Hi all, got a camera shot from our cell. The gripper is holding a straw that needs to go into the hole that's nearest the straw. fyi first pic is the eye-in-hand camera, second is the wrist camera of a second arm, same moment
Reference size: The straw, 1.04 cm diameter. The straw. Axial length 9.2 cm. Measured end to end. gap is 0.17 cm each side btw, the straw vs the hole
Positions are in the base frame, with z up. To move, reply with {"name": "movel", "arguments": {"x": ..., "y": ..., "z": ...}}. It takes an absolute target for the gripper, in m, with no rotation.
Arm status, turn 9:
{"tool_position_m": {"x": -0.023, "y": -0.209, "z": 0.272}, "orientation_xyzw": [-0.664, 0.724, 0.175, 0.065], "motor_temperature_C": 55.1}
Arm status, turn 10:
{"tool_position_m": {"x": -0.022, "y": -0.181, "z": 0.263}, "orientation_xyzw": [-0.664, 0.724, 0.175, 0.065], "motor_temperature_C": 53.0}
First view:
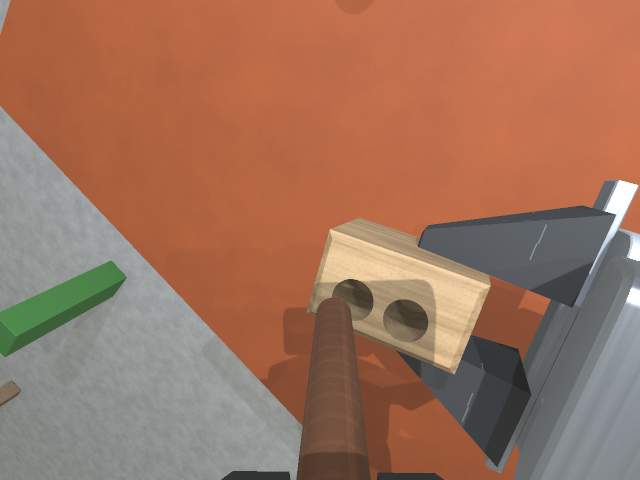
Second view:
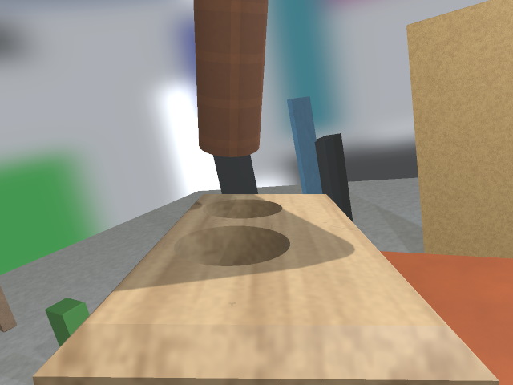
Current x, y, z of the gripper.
{"x": -0.022, "y": -0.181, "z": 0.263}
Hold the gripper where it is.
{"name": "movel", "arguments": {"x": -0.022, "y": -0.181, "z": 0.263}}
